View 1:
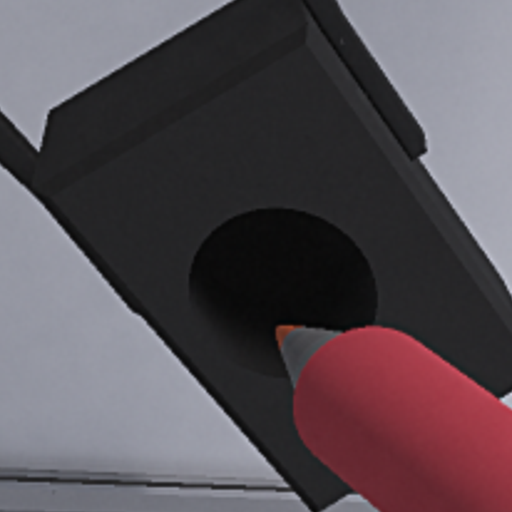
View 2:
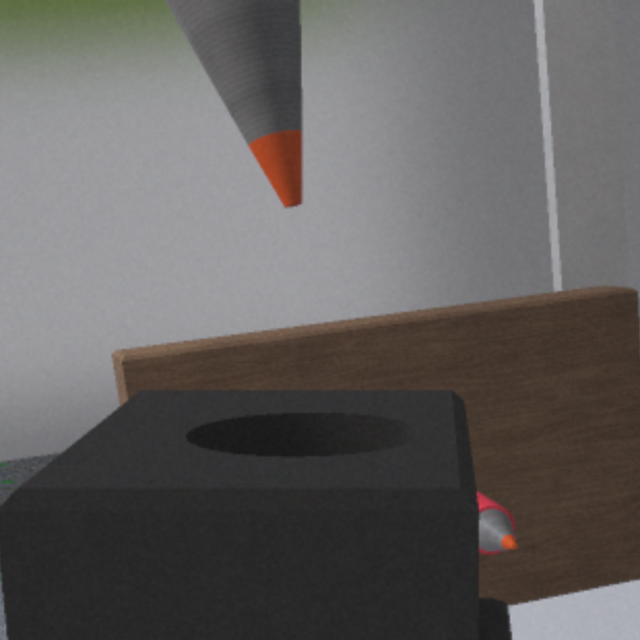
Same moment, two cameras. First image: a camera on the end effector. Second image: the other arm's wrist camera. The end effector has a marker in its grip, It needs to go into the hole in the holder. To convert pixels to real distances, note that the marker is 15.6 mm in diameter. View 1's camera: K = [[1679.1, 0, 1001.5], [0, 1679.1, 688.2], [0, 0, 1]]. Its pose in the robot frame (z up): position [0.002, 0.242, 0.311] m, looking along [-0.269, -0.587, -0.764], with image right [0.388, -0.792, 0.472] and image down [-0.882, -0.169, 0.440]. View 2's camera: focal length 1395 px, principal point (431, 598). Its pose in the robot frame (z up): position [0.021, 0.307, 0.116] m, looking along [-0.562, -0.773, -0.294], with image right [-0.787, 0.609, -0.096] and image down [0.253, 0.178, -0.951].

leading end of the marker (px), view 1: (282, 332)
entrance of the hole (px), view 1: (285, 295)
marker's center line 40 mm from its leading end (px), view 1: (450, 464)
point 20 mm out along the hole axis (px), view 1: (295, 350)
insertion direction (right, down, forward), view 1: [-0.39, -0.49, 0.78]
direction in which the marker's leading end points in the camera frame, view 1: [-0.66, -0.45, 0.60]
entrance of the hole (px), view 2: (304, 432)
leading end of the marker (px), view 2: (293, 205)
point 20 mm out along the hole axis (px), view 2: (297, 201)
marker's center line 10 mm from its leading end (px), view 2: (260, 85)
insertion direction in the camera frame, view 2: [0.00, 0.95, 0.30]
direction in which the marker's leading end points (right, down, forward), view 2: [0.26, 0.96, 0.11]
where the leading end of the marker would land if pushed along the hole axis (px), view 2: (300, 438)
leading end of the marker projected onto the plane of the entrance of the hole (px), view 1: (272, 278)
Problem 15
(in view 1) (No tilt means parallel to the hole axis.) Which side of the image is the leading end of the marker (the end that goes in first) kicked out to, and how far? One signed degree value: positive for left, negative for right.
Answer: 19°
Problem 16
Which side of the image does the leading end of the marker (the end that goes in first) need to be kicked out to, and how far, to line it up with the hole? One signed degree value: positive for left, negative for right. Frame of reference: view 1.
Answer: -19°
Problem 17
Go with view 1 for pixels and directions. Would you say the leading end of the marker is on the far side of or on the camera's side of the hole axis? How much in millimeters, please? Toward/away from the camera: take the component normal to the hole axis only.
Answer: camera's side, 2.2 mm
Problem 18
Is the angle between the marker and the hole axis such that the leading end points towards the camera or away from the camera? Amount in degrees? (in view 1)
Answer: towards, 3°
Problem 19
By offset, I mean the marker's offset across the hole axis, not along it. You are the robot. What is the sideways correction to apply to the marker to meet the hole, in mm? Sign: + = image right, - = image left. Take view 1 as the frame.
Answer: +1.0 mm
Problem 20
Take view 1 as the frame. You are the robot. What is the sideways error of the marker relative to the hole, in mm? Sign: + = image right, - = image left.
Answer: -1.0 mm
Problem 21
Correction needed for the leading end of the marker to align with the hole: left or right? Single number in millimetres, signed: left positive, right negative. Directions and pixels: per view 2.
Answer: -0.4
